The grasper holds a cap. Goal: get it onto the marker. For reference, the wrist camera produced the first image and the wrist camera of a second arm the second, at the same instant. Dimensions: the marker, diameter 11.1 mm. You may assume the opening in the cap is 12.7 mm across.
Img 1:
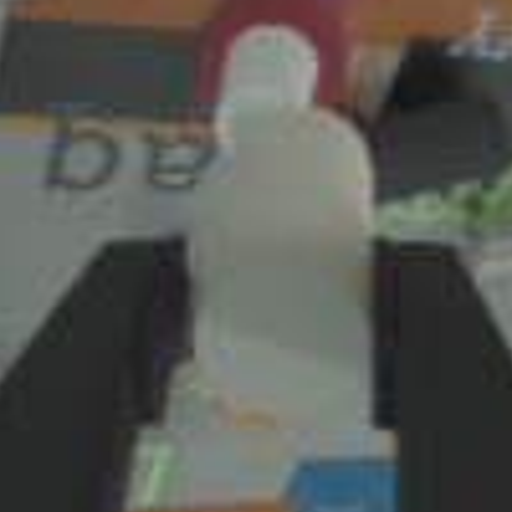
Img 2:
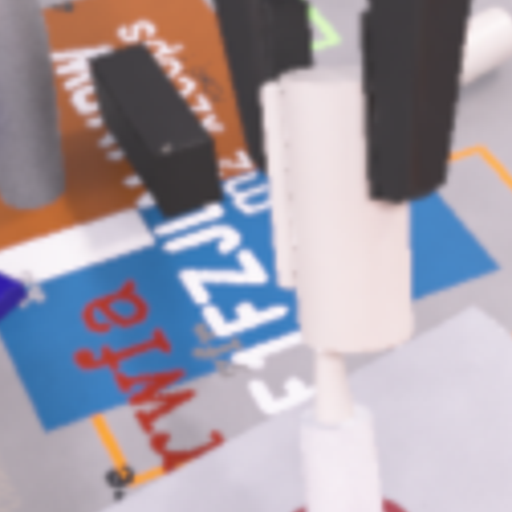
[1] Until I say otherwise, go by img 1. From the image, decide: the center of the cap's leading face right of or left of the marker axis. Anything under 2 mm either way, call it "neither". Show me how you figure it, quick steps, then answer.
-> Leading end at (298, 168), marker at (250, 170)
Gap along the axis ≈ 1.4 mm
Pushed straight on, it lands at (299, 162)
Its miss has a component of 46.8 px right
Scale that way ≈ 9.65 px/mm
Offset = 46.8 / 9.65 = 4.8 mm
So: Right

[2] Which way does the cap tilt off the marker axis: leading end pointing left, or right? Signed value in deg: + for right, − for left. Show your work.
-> Leading end at (298, 168)
30 mm back along its center line: (283, 335)
If it were straight, that would be at (275, 343)
The difference has a component of 6.0 px right
At about 12.07 px/mm, that's 6.0 / 12.07 = 0.5 mm
Its back end leans asin(0.5 / 30) = 1° that way, so its leading end points left
So: -1

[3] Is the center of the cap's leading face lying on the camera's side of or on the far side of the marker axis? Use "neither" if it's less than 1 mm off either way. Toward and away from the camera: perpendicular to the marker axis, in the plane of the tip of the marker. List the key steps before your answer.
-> Img 1: leading end at (298, 168), marker at (250, 170)
Img 2: leading end at (356, 336), marker at (327, 341)
Let g be the gap along the axis, d the offset away from img 1's camera, and s the offset to the right in img 1
s ≈ 4.9 mm
In img 1 it looks -1.1 mm out along the axis: 0.49 g + 0.87 d - 0.03 s = -1.1
In img 2 it looks 0.3 mm out along the axis: 0.95 g - 0.14 d - 0.26 s = 0.3
Solving: g = 1.4 mm, d = -1.9 mm
So: Camera's side

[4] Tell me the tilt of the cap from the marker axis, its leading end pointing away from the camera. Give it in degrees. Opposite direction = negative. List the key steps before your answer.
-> If it were straight, the cap would be seen about 29° from end-on
It's seen about 27° from end-on
Its back end leans 29 - 27 = 2° towards the camera, so its leading end points away from the camera
So: +2
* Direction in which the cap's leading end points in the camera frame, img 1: [0.00, -0.55, 0.84]
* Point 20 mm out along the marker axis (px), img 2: (310, 184)
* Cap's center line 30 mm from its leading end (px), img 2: (342, 87)
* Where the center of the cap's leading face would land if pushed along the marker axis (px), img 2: (357, 346)
